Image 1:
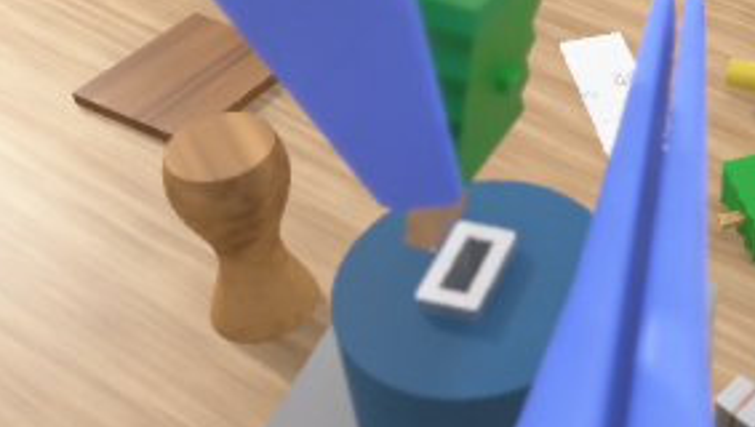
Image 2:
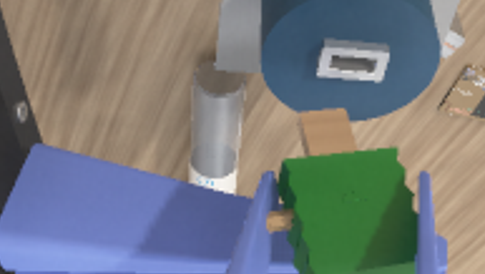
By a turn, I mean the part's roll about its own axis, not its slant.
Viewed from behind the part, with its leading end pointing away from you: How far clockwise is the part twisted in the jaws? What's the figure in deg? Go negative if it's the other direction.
+17.3

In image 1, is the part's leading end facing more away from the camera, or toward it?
Away

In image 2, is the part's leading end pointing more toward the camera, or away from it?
Away

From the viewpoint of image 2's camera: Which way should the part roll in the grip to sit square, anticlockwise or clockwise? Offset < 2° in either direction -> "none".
Anticlockwise

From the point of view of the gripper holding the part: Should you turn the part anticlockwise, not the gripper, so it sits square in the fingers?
Yes
